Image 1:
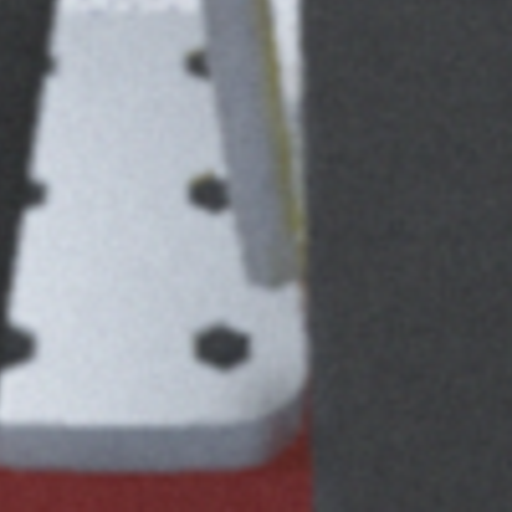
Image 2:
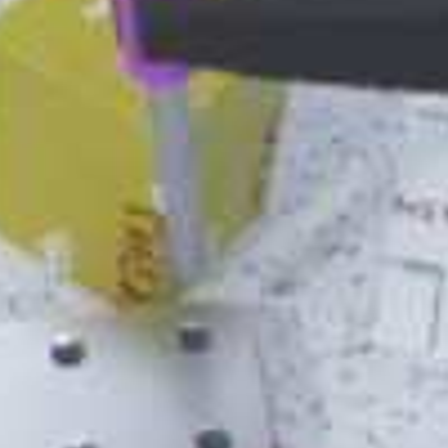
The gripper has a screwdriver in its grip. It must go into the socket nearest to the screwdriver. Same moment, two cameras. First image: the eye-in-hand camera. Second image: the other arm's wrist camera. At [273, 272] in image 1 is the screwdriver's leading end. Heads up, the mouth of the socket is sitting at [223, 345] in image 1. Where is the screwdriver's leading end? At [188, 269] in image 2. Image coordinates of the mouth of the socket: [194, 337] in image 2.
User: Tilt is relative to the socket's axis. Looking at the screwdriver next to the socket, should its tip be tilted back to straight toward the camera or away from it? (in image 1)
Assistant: Its tip should be tilted back away from the camera.
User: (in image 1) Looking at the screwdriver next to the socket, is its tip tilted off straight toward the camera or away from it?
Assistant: Its tip is tilted off toward the camera.
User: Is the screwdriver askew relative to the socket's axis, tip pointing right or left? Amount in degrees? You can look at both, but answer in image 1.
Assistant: right, 5°
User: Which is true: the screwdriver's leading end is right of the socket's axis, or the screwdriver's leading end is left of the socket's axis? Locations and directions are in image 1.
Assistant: right
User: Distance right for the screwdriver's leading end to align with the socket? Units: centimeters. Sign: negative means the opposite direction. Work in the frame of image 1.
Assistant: -0.66
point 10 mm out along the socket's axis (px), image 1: [222, 306]
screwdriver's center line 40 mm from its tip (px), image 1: [242, 51]
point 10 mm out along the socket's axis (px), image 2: [194, 311]
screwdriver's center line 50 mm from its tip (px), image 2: [172, 128]
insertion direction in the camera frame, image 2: [0.08, 0.59, 0.81]
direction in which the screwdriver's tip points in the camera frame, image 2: [0.15, 0.50, 0.85]
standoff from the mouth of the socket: 1.71 cm
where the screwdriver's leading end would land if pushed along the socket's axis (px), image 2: [188, 315]
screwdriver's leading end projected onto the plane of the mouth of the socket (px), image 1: [272, 341]
